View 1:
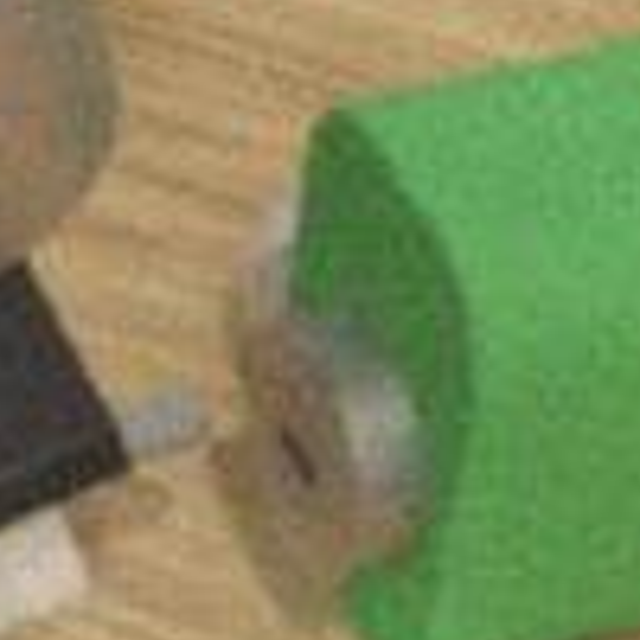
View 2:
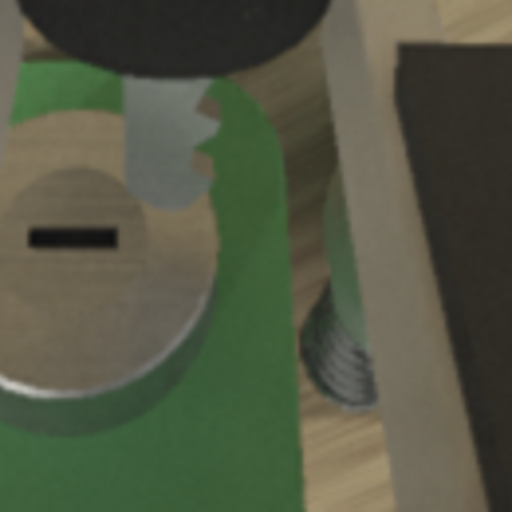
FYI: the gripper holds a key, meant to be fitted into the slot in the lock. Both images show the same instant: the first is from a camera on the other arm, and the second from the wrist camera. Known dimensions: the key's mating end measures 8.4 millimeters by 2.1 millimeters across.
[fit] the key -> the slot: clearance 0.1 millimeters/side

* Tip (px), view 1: [204, 410]
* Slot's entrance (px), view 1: [297, 455]
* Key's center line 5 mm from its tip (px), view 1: [159, 421]
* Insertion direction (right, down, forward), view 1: [0.96, -0.24, 0.17]
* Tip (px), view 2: [171, 199]
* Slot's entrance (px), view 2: [72, 237]
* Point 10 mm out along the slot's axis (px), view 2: [69, 177]
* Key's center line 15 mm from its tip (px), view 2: [172, 100]
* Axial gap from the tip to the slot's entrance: 6 mm
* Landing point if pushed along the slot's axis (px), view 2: [170, 237]
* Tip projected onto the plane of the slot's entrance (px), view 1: [262, 396]
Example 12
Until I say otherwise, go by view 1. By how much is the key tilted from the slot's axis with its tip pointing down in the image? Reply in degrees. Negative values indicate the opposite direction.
0
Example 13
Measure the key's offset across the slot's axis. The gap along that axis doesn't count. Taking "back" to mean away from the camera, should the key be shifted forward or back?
forward
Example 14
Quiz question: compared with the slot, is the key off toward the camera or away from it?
Away from it
